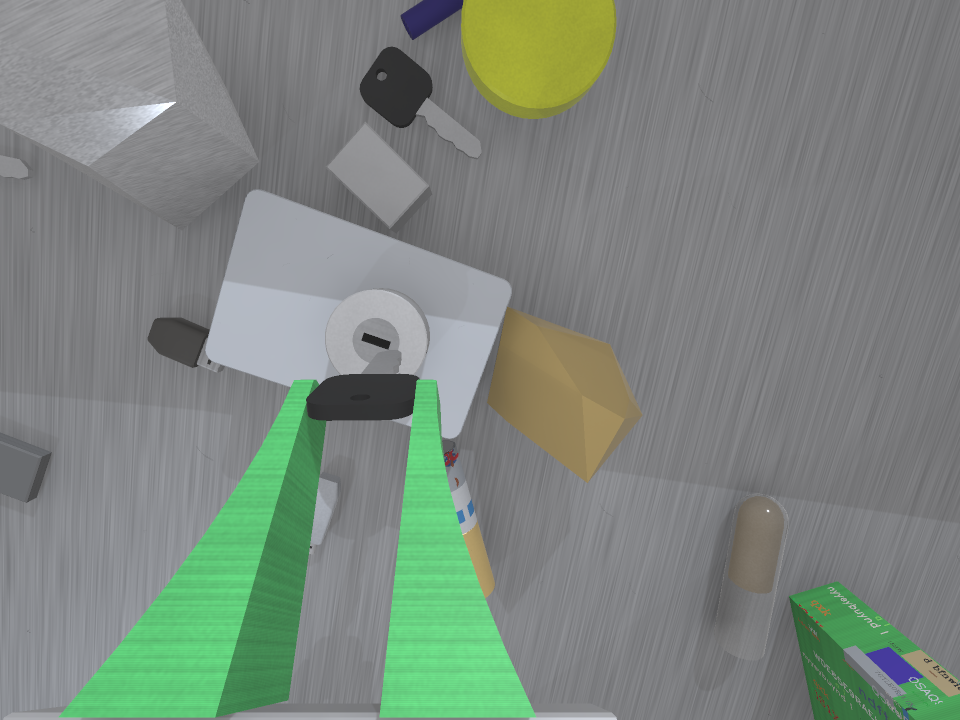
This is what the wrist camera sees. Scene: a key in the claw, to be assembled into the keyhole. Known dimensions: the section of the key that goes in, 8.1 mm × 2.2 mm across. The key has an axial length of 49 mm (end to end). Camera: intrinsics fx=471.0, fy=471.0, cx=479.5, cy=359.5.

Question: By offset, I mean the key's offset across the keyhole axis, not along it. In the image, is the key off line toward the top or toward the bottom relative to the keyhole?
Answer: Toward the bottom
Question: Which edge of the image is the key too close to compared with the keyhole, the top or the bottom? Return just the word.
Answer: bottom
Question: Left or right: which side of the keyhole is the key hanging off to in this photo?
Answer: right
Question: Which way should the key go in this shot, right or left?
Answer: It should go left.
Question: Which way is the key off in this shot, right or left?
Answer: It's off to the right.
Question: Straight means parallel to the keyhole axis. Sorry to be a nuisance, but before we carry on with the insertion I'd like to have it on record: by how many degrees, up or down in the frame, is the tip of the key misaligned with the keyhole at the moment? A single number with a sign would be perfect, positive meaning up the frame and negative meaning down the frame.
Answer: +4°
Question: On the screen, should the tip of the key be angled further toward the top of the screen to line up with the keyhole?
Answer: No
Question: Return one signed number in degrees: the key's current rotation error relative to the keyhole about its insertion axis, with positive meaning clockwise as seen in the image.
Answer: -20
